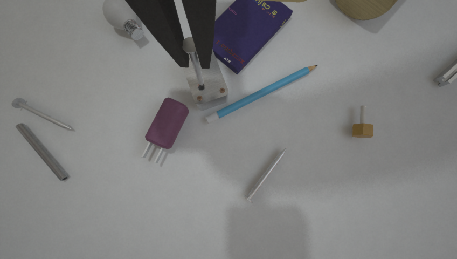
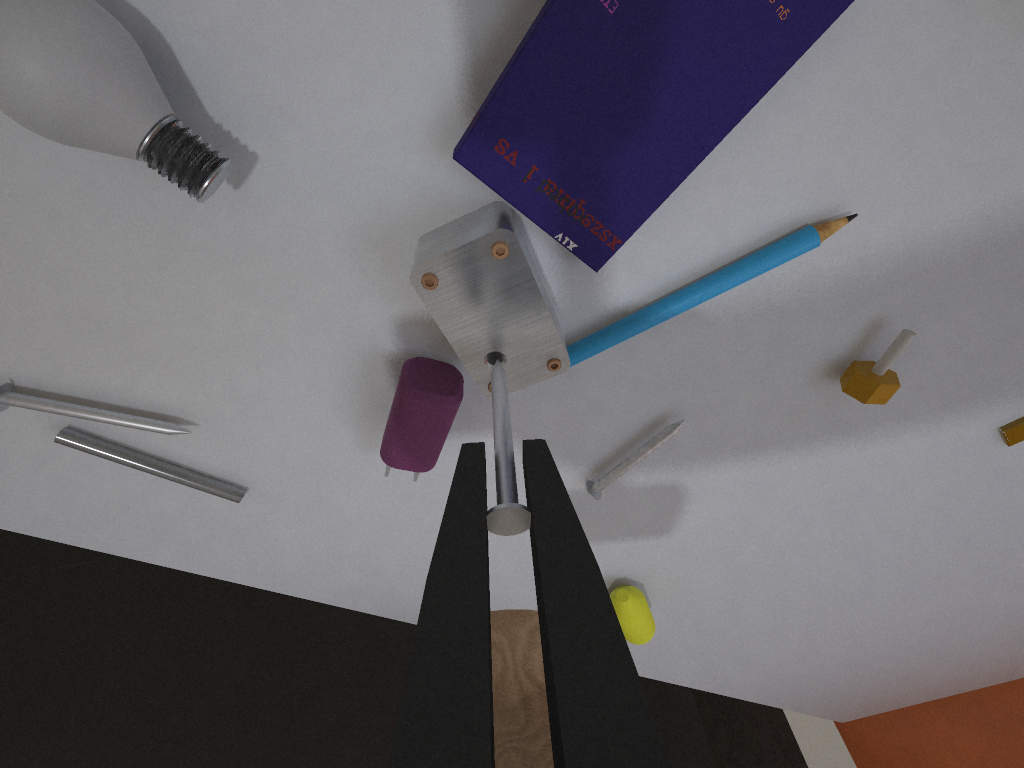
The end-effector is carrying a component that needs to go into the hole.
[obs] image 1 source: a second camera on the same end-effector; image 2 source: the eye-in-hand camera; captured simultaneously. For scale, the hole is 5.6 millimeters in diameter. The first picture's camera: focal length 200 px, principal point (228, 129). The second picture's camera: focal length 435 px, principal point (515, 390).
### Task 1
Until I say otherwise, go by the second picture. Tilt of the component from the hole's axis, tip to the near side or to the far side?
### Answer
far side

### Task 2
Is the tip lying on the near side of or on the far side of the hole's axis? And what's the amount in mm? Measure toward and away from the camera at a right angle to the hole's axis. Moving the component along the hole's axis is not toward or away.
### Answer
0.9 mm to the near side

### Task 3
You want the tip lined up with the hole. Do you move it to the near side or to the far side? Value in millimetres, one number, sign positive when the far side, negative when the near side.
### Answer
0.9
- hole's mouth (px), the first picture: (201, 86)
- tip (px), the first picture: (201, 85)
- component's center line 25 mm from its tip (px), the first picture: (198, 72)
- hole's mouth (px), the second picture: (495, 360)
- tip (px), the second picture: (497, 360)
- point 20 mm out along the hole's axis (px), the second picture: (497, 400)
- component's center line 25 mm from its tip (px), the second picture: (501, 410)
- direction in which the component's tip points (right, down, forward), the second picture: [-0.07, -0.63, 0.77]
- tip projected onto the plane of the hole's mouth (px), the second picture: (497, 358)
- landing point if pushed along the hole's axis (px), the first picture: (202, 86)

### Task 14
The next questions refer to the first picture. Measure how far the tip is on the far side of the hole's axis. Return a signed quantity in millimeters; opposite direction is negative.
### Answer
0.6

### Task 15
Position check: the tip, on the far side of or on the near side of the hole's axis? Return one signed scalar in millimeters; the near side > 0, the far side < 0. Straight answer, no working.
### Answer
-0.6
